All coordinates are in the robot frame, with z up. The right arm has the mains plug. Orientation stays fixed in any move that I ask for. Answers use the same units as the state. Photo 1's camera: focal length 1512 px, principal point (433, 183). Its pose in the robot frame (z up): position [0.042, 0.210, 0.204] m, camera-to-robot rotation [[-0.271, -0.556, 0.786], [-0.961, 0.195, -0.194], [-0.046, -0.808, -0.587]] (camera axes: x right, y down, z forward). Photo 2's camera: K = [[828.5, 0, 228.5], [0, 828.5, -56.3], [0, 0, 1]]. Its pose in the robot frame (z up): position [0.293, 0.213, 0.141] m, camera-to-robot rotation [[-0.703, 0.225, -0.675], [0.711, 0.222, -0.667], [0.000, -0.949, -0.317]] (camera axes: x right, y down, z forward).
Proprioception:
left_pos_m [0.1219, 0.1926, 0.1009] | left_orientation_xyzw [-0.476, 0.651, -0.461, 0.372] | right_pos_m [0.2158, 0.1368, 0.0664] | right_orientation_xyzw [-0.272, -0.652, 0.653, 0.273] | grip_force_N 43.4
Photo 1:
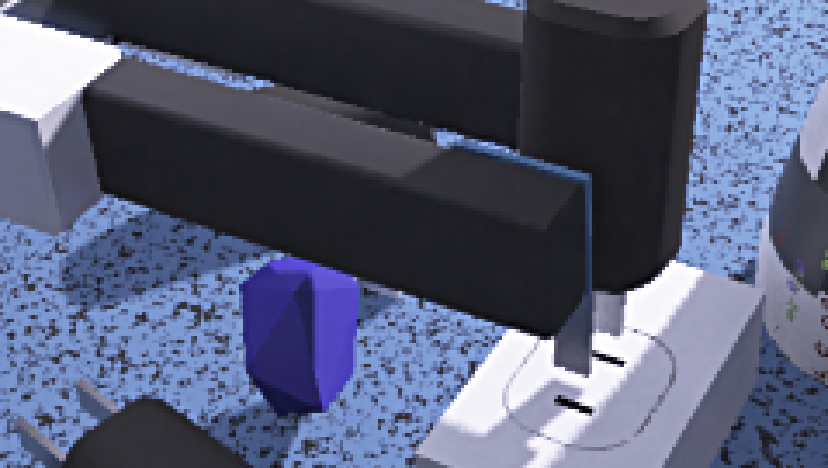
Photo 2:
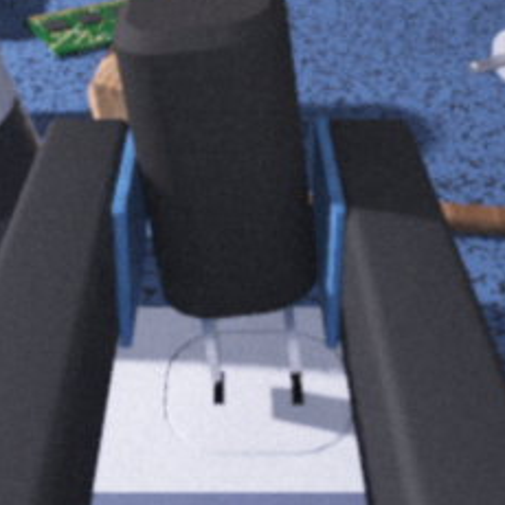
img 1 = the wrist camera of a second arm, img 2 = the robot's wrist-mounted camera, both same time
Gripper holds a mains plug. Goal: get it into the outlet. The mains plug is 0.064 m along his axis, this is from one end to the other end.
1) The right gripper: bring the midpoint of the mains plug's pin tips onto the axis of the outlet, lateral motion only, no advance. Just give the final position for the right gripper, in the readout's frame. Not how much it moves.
[0.2150, 0.1366, 0.0664]
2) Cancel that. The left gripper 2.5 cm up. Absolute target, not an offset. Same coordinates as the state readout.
[0.1219, 0.1926, 0.1259]
